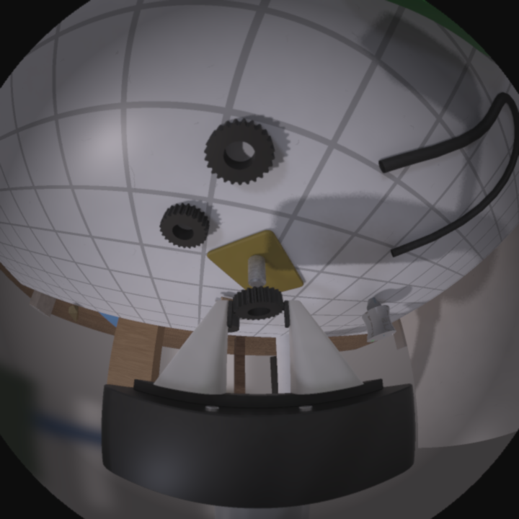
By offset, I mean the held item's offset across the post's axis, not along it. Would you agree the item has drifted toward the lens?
Yes
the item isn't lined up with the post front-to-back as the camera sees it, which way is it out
forward, toward the camera
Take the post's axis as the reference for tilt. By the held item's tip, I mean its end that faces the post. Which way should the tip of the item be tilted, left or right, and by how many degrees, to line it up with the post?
Right, 4 degrees
